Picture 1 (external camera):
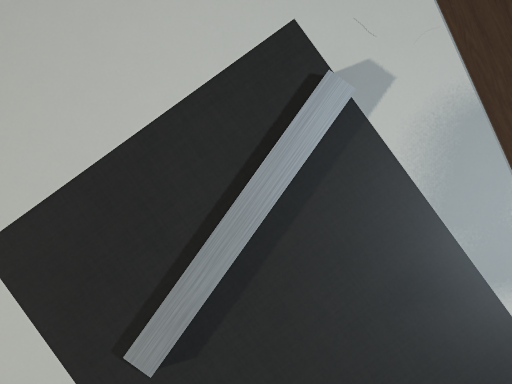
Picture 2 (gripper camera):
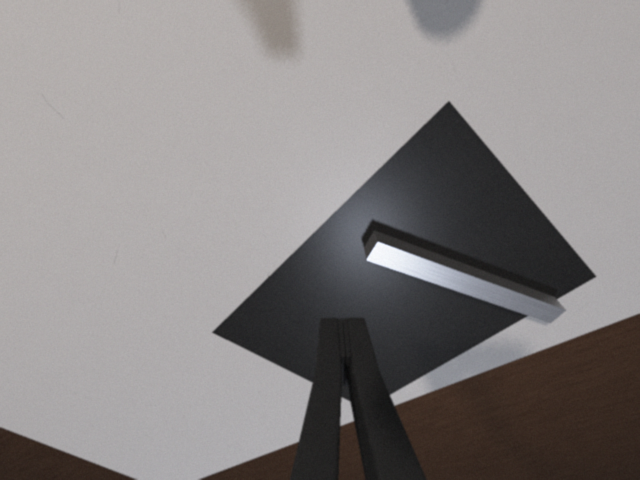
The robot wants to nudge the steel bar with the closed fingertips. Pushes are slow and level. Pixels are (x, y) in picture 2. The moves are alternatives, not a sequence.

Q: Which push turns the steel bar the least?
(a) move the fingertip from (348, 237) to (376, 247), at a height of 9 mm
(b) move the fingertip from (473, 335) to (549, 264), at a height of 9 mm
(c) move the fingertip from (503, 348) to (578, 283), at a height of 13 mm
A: (a)
